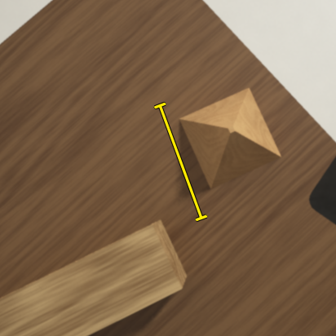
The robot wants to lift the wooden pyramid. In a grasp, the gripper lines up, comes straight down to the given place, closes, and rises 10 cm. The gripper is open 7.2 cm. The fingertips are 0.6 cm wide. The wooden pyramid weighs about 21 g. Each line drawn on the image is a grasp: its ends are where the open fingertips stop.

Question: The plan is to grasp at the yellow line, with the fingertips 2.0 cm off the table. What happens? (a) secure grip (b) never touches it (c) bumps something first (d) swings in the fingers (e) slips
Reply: b
